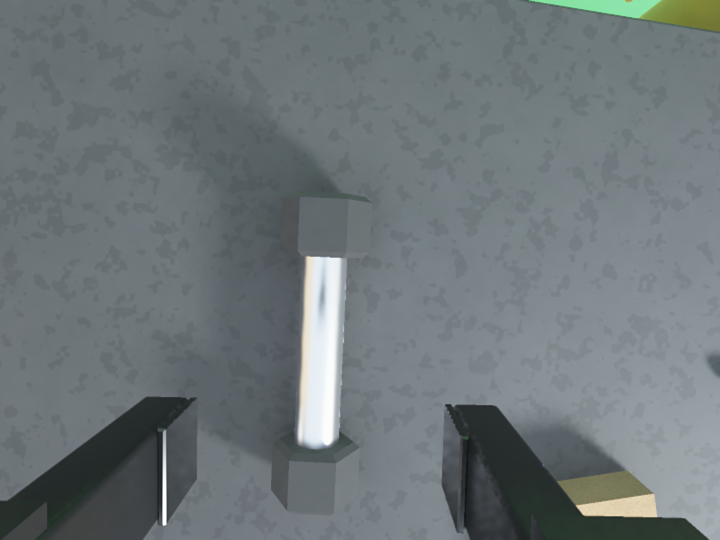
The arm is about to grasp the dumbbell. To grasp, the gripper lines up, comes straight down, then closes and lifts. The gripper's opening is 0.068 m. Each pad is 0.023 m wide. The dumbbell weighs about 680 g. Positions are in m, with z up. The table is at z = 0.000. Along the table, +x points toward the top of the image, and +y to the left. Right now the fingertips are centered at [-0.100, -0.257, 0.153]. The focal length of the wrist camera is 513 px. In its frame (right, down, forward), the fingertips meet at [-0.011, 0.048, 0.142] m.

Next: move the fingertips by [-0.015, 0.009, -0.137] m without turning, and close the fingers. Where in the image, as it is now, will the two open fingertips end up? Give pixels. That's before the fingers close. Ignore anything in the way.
[262, 365] and [386, 368]

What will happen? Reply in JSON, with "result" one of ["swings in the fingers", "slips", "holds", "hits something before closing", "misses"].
{"result": "holds"}

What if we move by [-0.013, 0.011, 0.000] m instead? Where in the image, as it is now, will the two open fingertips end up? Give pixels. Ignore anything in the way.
[160, 484] and [403, 491]

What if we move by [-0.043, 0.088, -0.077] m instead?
[53, 464] and [210, 468]
